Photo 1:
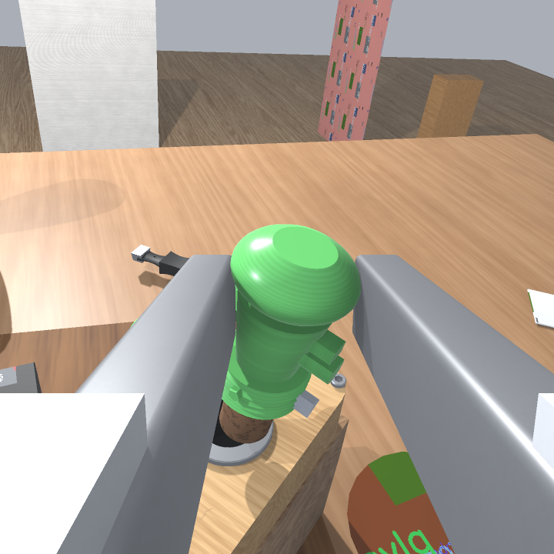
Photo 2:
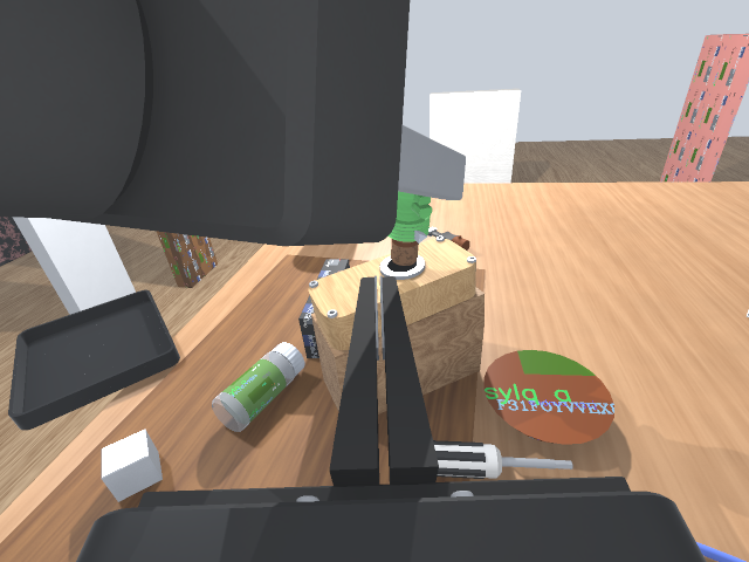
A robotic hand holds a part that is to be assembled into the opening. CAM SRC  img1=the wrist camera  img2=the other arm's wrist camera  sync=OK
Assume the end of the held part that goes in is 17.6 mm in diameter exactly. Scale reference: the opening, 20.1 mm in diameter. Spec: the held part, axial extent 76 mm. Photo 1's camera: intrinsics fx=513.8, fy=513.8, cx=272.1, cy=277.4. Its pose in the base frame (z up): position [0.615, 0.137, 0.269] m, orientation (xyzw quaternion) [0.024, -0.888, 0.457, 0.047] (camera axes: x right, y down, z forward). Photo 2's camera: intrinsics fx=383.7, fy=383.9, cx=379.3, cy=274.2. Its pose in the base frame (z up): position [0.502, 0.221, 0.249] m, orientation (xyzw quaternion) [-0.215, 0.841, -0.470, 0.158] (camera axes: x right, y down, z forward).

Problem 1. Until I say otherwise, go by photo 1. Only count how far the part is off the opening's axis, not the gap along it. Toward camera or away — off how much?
6.0 mm toward the camera.
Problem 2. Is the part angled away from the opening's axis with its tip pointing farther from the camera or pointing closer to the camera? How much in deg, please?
1° farther
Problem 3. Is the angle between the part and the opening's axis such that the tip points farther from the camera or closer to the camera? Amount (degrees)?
1° farther
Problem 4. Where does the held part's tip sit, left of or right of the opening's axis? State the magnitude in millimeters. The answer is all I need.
5.3 mm right
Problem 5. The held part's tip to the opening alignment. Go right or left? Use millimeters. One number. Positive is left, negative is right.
5.3
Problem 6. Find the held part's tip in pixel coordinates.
[244, 421]
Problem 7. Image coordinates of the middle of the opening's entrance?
[229, 421]
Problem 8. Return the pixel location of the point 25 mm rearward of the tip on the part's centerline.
[260, 375]
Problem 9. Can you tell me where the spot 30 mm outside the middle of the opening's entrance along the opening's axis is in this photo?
[230, 366]
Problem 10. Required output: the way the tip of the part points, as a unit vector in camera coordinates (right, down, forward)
[-0.23, 0.75, 0.62]
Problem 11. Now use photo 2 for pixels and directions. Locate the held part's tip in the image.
[404, 258]
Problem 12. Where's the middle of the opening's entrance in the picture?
[402, 264]
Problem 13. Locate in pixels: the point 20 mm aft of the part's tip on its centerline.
[405, 232]
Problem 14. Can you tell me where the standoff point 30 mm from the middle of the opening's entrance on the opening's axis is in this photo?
[397, 225]
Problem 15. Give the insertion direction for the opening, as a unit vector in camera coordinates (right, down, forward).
[0.13, 0.84, 0.53]
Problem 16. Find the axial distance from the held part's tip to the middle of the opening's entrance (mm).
8.9
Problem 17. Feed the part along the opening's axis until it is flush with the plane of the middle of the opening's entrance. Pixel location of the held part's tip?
[405, 269]
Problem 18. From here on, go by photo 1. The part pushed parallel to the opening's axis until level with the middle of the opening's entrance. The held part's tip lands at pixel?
[243, 436]
